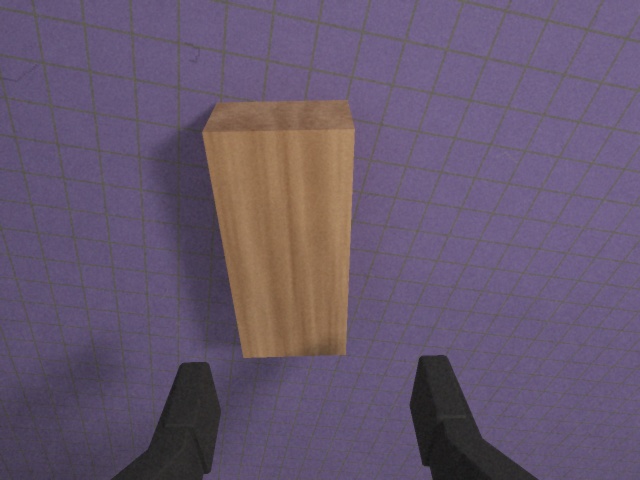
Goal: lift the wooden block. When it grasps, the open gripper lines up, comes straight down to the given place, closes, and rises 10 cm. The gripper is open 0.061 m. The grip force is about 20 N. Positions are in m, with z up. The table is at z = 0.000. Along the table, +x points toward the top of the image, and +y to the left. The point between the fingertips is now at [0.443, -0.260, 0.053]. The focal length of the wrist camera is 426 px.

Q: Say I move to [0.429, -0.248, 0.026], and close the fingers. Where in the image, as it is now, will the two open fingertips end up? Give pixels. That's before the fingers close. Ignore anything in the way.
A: [201, 348] and [363, 343]

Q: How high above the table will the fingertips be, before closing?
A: 0.026 m

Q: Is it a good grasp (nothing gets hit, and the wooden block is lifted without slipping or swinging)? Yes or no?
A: No

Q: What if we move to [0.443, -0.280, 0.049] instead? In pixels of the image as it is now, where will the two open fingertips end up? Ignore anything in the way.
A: [284, 374] and [476, 369]

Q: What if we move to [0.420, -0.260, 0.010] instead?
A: [241, 331] and [385, 327]
